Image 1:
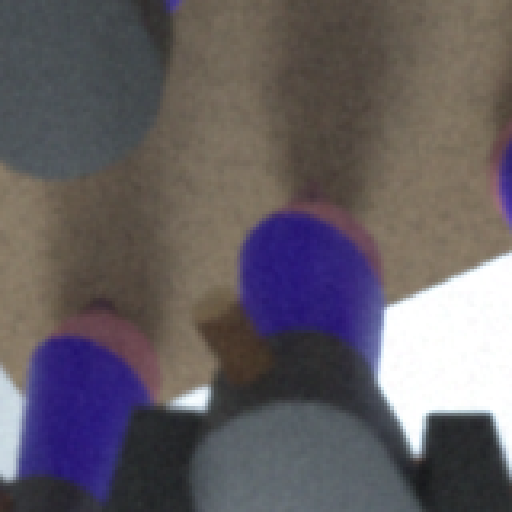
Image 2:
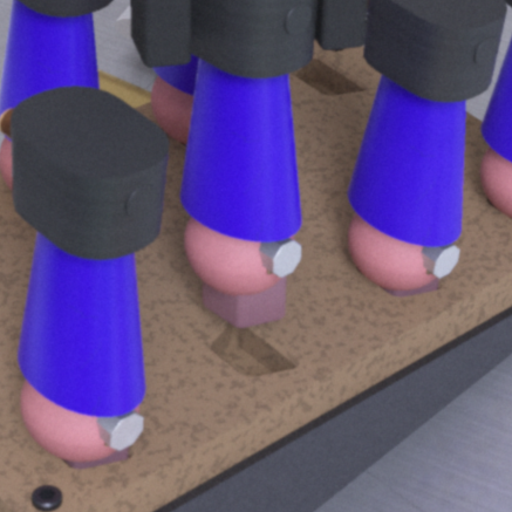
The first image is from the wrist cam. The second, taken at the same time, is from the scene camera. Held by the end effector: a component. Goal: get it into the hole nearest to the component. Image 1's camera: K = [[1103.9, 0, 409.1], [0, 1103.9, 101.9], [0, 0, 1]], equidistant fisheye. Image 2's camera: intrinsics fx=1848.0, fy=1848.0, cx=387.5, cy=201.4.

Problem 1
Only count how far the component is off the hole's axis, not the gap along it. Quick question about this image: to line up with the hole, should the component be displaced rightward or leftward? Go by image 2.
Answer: It should be displaced rightward.
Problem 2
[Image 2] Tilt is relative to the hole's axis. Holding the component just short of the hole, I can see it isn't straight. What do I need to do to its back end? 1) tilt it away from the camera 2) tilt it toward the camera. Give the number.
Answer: 2
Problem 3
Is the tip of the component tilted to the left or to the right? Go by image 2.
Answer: The tip is tilted to the right.
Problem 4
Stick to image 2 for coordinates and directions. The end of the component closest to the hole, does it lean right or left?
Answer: It leans right.
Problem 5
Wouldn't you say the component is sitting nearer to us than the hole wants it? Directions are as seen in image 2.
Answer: No
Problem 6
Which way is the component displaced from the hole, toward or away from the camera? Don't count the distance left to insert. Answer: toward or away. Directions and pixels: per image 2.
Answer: away
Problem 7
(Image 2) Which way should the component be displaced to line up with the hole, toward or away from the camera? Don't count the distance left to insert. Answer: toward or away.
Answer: toward
